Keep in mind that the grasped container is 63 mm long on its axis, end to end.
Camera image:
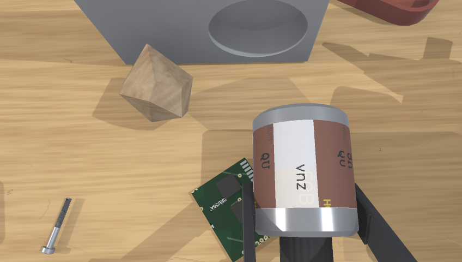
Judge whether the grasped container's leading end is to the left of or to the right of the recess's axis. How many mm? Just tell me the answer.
Right, 17.7 mm
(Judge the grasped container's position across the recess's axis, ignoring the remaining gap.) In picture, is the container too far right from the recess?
Yes
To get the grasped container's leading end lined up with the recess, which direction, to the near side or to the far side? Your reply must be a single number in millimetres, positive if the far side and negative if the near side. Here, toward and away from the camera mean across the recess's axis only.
-8.2
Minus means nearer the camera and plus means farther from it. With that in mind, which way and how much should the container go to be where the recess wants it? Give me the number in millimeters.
-8.2 mm
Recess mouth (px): (257, 32)
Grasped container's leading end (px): (298, 118)
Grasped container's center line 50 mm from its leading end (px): (304, 232)
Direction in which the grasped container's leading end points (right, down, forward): [0.00, -0.97, 0.26]
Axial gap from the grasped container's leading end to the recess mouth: 41.0 mm
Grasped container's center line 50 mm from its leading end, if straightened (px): (304, 232)
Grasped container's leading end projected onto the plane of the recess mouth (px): (294, 39)
